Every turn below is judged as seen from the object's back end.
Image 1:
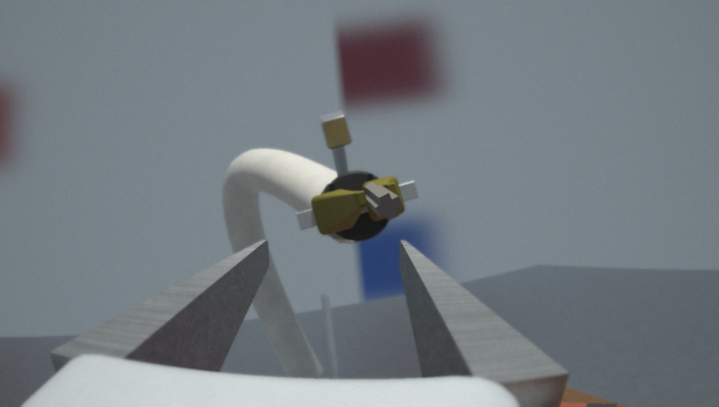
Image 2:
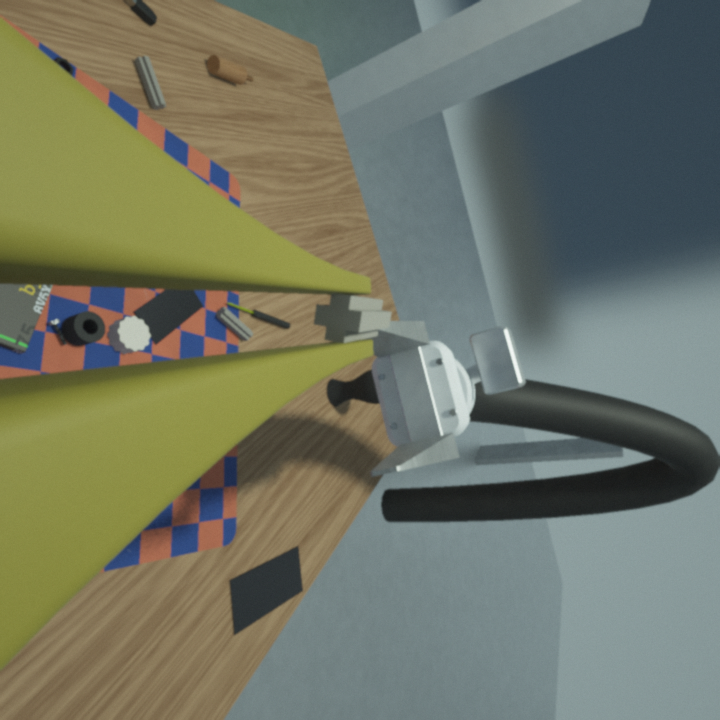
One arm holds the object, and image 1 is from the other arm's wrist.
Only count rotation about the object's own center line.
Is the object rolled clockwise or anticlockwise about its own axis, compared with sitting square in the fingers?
clockwise
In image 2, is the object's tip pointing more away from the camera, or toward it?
away
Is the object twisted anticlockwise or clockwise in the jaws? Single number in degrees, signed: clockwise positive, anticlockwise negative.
+11
